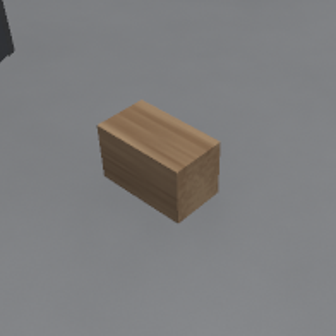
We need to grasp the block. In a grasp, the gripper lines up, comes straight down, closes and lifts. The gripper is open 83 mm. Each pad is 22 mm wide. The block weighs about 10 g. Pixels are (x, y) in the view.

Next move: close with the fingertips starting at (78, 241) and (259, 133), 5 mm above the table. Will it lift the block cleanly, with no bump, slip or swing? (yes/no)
yes
